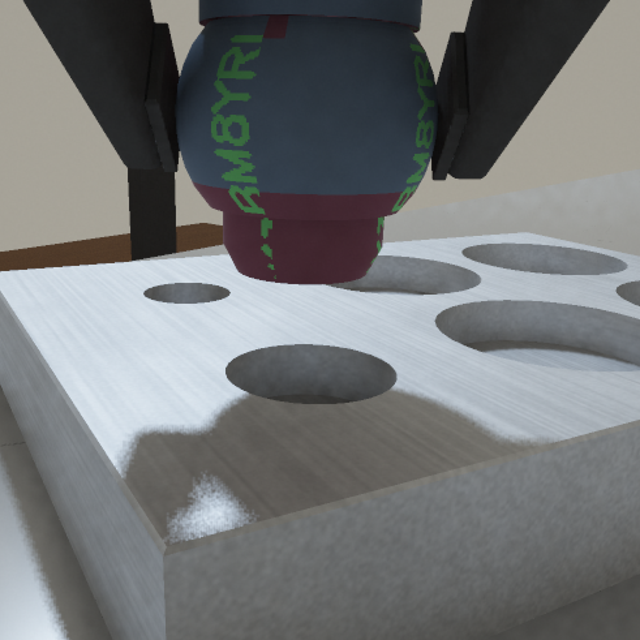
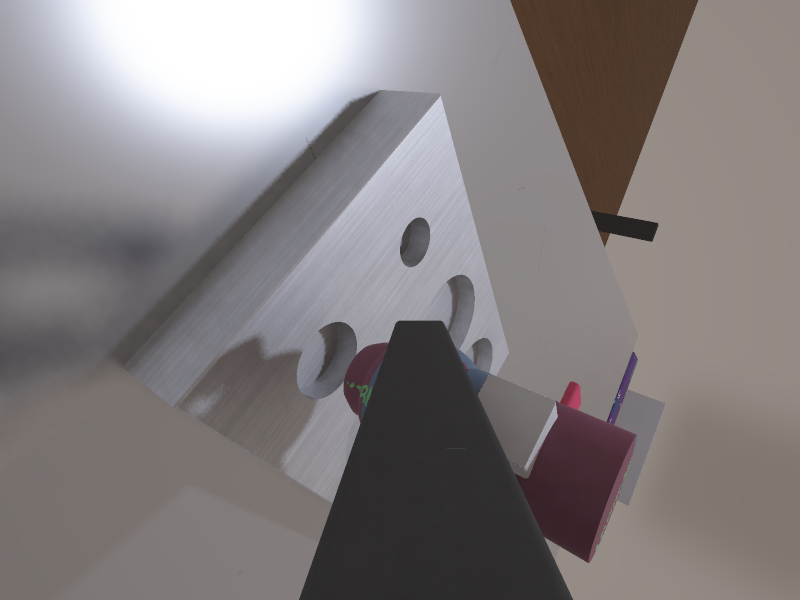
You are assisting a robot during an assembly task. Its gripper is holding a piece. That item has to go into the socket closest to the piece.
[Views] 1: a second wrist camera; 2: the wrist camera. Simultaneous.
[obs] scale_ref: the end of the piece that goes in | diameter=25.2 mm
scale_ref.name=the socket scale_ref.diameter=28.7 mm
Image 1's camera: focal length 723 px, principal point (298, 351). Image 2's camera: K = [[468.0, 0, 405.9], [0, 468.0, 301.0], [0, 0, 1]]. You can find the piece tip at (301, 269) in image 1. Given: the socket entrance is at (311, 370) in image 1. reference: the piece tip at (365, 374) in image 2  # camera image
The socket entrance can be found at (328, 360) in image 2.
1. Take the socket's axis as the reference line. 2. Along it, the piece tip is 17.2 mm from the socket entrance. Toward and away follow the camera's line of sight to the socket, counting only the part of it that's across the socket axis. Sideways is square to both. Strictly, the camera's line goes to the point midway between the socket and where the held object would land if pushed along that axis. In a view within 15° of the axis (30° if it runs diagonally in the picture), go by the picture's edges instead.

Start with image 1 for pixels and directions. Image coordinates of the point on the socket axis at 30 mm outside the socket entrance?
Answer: (318, 188)
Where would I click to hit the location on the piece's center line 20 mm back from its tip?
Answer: (305, 139)
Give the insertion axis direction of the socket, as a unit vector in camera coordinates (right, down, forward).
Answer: [-0.03, 0.95, 0.32]
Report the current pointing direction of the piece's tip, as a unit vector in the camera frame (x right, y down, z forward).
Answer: [-0.03, 0.95, 0.32]
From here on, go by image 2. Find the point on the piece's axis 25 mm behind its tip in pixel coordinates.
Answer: (428, 405)
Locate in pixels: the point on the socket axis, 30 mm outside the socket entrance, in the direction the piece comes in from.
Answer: (396, 395)
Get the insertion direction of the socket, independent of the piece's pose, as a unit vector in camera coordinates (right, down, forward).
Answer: [-0.79, -0.29, 0.54]
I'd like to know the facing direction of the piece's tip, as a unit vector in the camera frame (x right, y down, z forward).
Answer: [-0.79, -0.29, 0.54]
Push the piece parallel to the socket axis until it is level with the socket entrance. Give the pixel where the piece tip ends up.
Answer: (328, 355)
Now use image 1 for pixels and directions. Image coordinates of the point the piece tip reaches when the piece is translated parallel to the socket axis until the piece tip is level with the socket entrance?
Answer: (298, 370)
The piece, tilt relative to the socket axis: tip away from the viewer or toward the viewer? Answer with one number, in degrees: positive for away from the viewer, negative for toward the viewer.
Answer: 0
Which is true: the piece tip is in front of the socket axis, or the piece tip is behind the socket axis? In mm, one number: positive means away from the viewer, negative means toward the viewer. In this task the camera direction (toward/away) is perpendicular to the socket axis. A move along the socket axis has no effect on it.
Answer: +0.1
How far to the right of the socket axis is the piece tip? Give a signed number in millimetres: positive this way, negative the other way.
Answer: -2.1
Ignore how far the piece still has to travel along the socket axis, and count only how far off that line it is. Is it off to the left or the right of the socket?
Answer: left
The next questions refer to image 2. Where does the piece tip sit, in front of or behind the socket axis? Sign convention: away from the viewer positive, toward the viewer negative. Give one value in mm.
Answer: -1.4
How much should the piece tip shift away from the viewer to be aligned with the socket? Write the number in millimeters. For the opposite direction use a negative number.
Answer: +1.4
